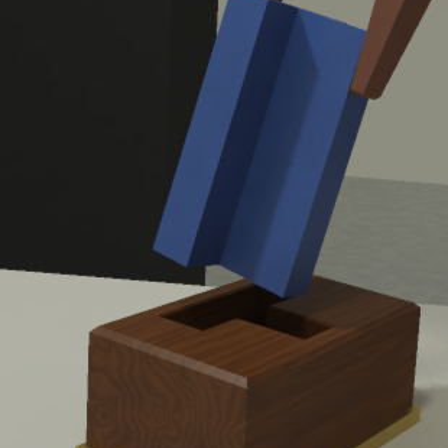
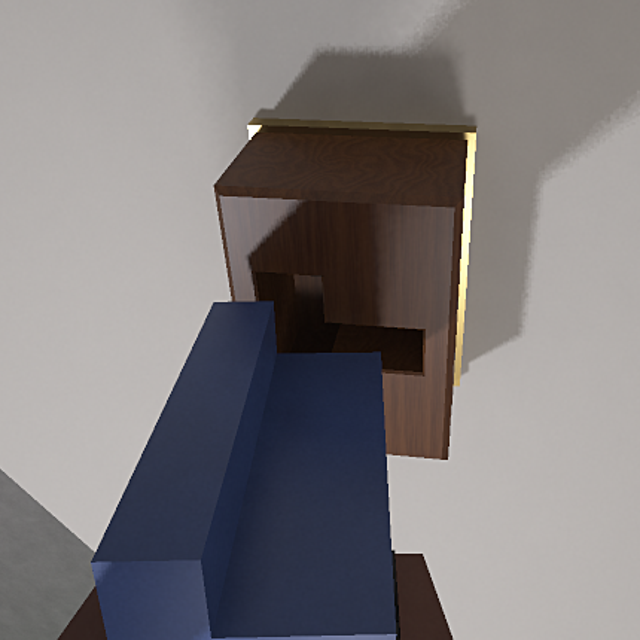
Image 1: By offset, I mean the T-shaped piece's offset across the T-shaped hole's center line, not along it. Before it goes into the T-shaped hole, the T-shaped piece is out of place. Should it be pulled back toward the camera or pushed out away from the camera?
Pulled back
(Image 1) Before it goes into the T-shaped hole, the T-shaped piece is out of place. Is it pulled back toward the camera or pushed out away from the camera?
Pushed out
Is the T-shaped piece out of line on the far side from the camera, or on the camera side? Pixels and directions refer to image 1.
On the far side from the camera, 5.5 mm.
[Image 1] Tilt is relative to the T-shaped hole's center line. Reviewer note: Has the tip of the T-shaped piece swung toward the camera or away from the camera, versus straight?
The tip has swung 2° toward the camera.
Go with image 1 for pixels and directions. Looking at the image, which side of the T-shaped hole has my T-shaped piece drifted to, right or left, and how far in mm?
Left, 6.3 mm
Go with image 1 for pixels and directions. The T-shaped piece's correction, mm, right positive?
6.3 mm
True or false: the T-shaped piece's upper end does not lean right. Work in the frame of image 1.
false
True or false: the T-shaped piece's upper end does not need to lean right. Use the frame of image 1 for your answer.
true
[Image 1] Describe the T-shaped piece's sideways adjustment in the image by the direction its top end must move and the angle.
Left, 14°
